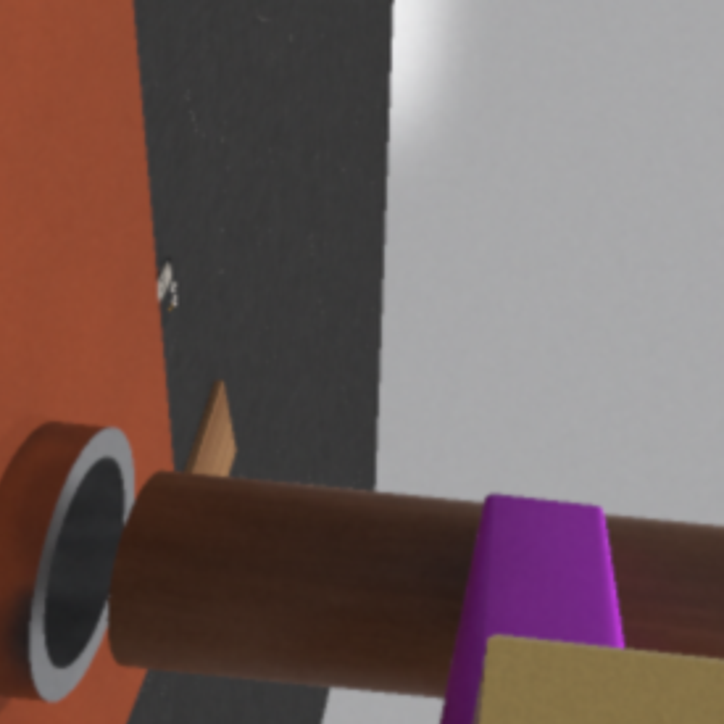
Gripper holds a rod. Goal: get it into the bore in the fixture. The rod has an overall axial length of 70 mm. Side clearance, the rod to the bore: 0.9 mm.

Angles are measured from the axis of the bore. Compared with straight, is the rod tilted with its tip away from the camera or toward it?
It's tilted with its tip away from the camera.
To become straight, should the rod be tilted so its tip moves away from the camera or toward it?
It should be tilted so its tip moves toward the camera.
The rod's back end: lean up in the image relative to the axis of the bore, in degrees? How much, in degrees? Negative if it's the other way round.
0
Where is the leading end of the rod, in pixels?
(145, 566)
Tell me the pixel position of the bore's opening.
(87, 559)
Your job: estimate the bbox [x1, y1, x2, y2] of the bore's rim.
[44, 456, 124, 669]
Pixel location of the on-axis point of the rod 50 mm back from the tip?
(591, 610)
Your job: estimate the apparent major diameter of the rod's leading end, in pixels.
200 px
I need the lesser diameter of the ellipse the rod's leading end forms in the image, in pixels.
59 px
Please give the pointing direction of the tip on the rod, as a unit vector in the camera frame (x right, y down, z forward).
[-1.00, -0.09, 0.02]
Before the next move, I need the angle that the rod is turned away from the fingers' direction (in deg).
88°
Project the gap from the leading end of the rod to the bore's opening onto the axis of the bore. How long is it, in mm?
6.5 mm
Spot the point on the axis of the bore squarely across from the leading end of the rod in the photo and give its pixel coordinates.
(145, 566)
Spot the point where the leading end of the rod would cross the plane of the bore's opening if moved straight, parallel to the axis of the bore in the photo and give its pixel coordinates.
(87, 559)
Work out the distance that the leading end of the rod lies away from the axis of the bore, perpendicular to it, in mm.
0.0 mm
